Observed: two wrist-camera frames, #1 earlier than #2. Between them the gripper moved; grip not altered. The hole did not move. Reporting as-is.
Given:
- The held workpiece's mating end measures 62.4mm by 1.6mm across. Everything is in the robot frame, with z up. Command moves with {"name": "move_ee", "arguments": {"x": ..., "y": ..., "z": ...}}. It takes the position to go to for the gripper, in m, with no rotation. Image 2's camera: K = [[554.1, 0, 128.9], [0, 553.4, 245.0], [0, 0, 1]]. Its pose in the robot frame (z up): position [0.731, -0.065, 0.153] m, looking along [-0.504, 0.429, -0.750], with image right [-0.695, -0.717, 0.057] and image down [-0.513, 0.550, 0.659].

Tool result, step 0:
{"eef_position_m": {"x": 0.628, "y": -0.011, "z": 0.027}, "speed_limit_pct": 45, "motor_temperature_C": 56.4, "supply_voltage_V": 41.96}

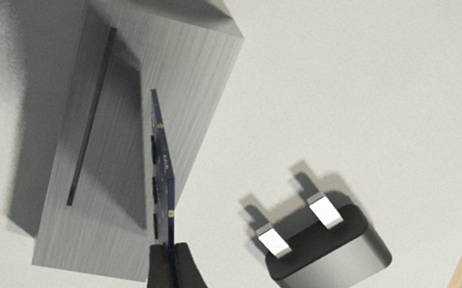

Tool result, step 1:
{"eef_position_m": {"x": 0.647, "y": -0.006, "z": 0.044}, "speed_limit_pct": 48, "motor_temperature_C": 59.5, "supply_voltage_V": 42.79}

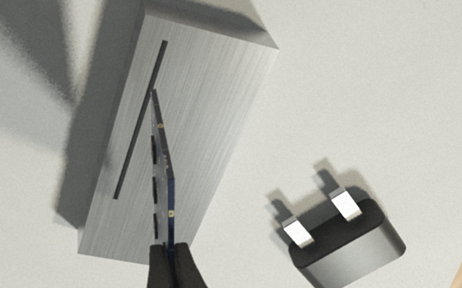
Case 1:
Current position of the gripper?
{"x": 0.647, "y": -0.006, "z": 0.044}

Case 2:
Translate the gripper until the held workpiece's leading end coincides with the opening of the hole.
{"name": "move_ee", "arguments": {"x": 0.654, "y": -0.007, "z": 0.021}}

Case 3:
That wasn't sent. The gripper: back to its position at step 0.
{"name": "move_ee", "arguments": {"x": 0.628, "y": -0.011, "z": 0.027}}

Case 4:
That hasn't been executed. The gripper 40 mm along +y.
{"name": "move_ee", "arguments": {"x": 0.647, "y": 0.034, "z": 0.044}}
